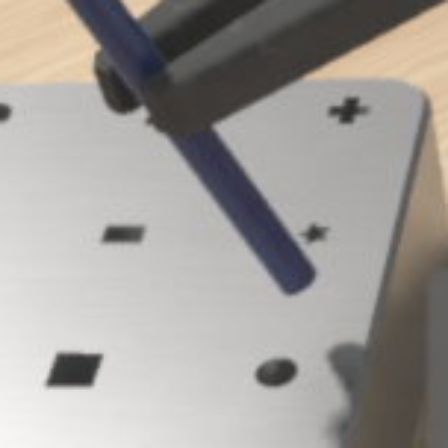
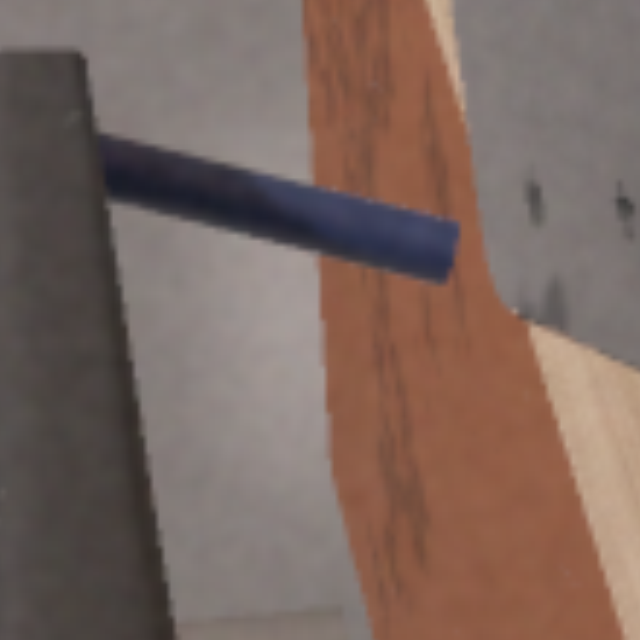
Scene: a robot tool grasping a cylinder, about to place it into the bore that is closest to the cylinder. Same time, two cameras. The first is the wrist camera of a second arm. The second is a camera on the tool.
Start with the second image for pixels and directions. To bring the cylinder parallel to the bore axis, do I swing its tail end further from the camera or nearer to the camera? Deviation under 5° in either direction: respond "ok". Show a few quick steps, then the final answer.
If it were straight, the cylinder would be seen about 80° from end-on
It's seen about 81° from end-on
Its tail end leans 81 - 80 = 1° further from the camera, so its tip points nearer to the camera
Answer: ok
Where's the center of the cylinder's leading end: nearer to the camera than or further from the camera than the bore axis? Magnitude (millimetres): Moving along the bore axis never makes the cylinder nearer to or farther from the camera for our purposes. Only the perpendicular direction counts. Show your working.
The second image: tip at x=450, y=253, bore at x=534, y=199
The first image: tip at x=299, y=280, bore at x=276, y=372
Let g be the gap along the axis, d the offset away from the second image's camera, and s the offset downward in the second image
s ≈ 3.4 mm
In the second image it looks 6.8 mm out along the axis: 0.98 g + 0.21 d = 6.8
In the first image it looks 10.3 mm out along the axis: 0.74 g - 0.64 d - 0.18 s = 10.3
Solving: g = 8.5 mm, d = -7.2 mm
Answer: 7.2 mm nearer
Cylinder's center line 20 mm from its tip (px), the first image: x=213, y=164
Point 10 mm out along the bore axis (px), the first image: x=262, y=312
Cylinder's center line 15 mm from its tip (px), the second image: x=257, y=205
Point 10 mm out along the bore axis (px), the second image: x=409, y=213
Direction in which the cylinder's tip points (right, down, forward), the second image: [0.96, 0.24, -0.12]
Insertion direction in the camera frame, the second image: [0.99, -0.12, -0.07]
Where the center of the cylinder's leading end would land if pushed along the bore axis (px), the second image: x=562, y=240
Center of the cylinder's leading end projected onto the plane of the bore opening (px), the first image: x=310, y=331
